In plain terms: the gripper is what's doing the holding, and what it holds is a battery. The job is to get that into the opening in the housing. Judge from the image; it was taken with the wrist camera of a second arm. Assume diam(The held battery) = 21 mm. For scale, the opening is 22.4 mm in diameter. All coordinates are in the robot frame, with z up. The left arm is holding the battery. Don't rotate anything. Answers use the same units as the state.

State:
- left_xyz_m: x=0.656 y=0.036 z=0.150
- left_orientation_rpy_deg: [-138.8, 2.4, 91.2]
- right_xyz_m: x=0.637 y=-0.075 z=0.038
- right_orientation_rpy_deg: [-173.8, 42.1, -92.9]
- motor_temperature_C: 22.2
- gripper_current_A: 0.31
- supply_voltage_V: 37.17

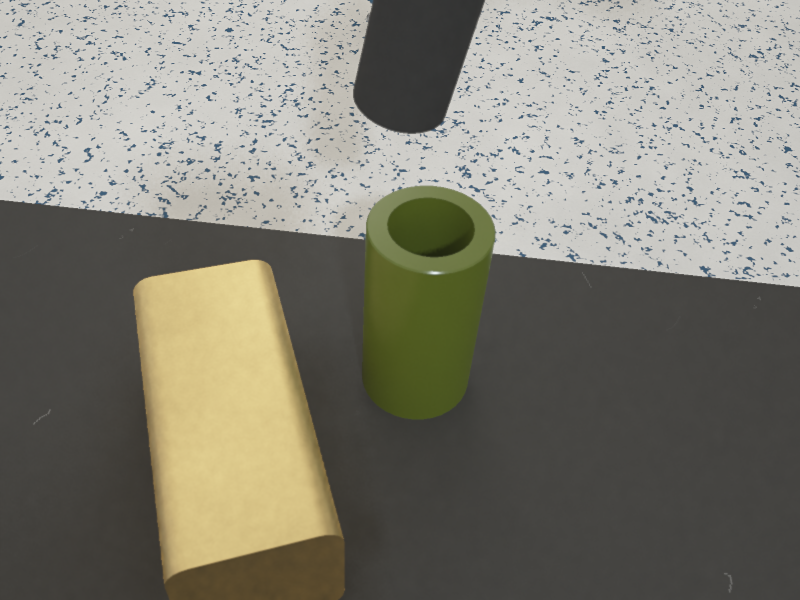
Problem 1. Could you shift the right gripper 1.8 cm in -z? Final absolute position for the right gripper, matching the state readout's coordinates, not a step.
x=0.637 y=-0.075 z=0.020

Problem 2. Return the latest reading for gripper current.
0.31 A

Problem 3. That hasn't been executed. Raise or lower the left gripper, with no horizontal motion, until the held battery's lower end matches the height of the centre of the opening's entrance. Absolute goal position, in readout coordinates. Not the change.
x=0.656 y=0.036 z=0.113
